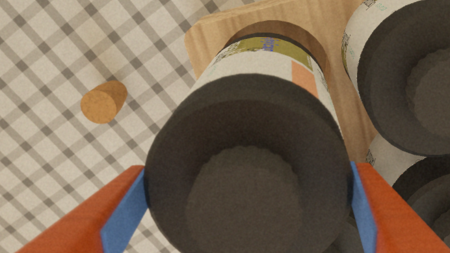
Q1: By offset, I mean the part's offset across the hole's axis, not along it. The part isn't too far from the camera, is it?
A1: Yes, it is.
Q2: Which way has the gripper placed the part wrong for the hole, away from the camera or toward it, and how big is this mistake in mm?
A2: Away from the camera, 2 mm.
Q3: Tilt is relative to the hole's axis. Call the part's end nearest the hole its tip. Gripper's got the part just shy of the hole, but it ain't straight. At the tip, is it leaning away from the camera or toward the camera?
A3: Away
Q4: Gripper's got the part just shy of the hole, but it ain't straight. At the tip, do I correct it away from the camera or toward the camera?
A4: Toward
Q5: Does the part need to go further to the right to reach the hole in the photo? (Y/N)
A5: Y
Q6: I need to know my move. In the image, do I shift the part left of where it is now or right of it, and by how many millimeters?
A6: Right of it, 3 mm
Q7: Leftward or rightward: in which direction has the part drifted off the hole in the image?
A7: Leftward
